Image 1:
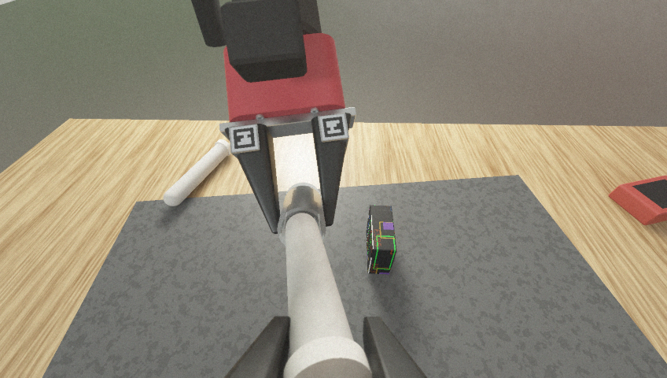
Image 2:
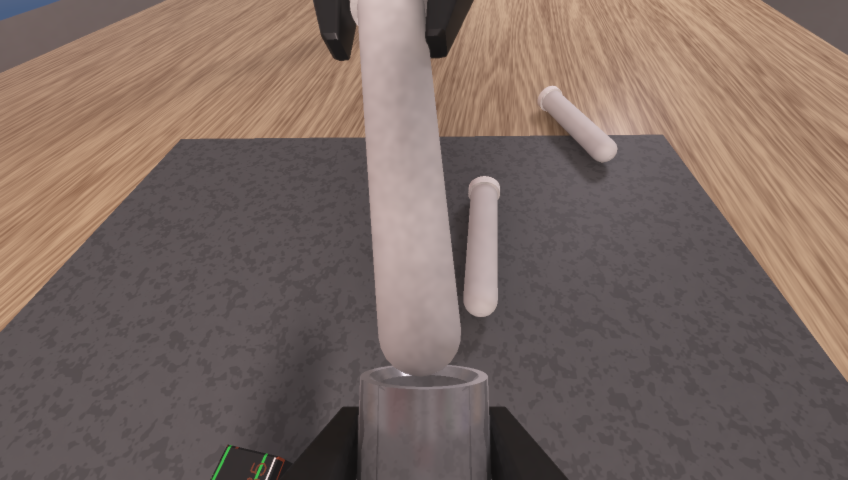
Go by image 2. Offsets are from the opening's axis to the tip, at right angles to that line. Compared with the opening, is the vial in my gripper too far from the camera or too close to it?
It's too close to the camera.
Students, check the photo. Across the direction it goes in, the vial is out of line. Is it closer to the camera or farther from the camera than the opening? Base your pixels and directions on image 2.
Closer
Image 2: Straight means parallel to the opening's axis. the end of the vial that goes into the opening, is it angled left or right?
right
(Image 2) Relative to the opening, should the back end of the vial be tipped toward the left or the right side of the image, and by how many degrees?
Toward the right side, 5 degrees
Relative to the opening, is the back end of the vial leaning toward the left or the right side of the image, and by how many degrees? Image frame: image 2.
Toward the left side, 5 degrees
